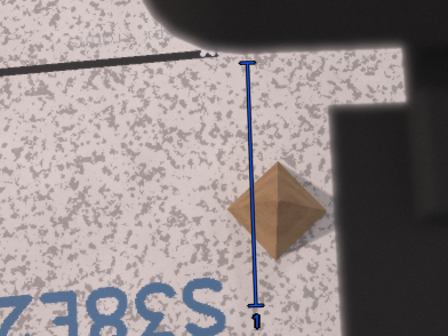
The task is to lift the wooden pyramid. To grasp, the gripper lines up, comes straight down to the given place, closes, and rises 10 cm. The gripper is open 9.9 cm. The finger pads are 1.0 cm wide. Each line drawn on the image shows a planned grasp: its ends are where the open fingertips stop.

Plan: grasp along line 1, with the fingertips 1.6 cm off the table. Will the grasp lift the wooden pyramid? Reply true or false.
false
